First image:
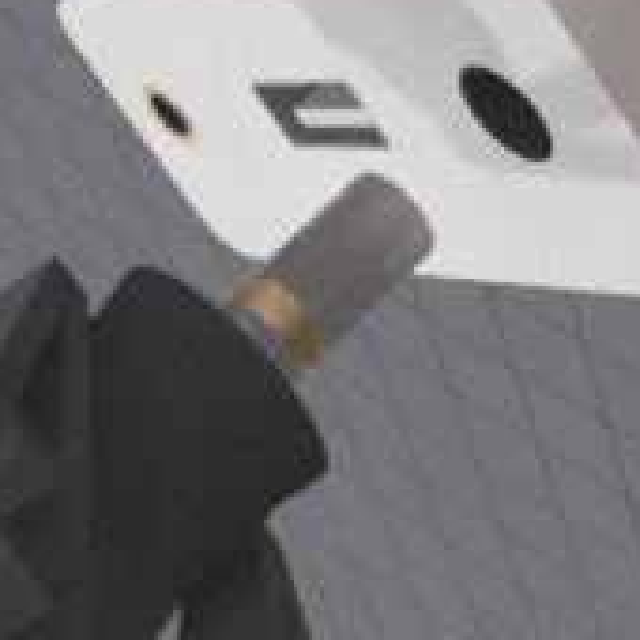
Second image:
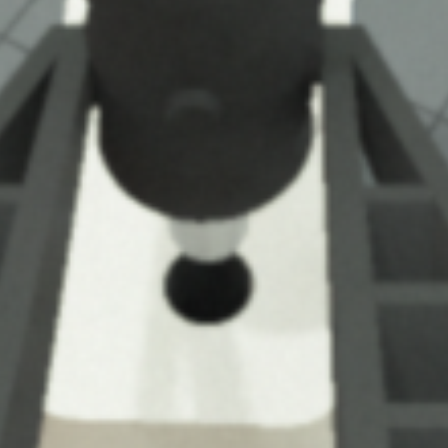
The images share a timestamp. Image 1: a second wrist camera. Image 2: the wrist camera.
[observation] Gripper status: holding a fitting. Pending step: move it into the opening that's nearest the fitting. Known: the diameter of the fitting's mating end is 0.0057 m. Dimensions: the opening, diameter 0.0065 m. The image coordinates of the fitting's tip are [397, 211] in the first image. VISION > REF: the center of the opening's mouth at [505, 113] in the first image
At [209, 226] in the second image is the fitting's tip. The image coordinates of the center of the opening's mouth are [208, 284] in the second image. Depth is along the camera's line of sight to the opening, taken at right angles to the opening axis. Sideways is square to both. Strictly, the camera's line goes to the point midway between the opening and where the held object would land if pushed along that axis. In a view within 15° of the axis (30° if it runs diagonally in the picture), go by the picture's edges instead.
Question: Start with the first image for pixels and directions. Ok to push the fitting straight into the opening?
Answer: Yes. It's lined up and straight, so slide it straight in.
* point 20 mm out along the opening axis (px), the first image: [252, 354]
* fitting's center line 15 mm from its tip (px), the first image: [200, 396]
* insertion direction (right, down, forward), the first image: [0.69, -0.63, 0.35]
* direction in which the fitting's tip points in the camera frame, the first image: [0.69, -0.63, 0.35]
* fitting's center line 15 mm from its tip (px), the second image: [204, 111]
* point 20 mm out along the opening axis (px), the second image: [202, 141]
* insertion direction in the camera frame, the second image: [-0.01, 0.64, 0.77]
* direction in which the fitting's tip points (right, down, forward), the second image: [-0.01, 0.64, 0.77]
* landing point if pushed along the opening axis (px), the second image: [211, 284]
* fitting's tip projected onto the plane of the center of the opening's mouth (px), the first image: [503, 110]
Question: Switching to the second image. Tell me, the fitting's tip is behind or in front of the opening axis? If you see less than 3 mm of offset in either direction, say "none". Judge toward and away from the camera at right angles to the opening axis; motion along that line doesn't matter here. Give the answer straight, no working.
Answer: none
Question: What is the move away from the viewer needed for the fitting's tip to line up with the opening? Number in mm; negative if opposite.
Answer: 0.0
